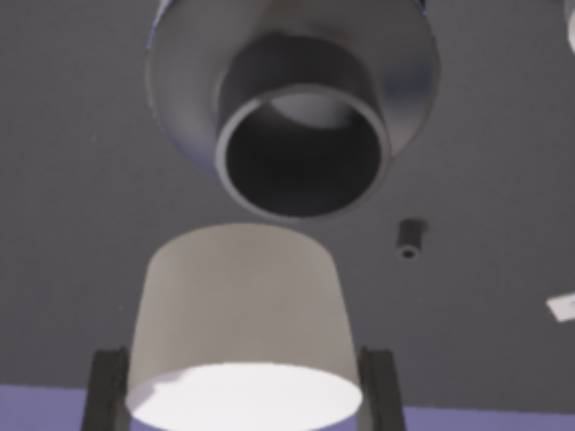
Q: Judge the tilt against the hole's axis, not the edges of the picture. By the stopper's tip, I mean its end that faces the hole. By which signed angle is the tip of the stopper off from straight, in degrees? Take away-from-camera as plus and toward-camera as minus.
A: -13°
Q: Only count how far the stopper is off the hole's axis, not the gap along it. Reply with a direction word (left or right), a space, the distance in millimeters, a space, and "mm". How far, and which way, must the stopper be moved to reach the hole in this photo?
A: right 13 mm
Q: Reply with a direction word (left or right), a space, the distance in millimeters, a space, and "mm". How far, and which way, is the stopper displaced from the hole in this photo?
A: left 13 mm
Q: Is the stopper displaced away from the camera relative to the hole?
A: No
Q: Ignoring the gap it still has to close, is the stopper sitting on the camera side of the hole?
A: Yes
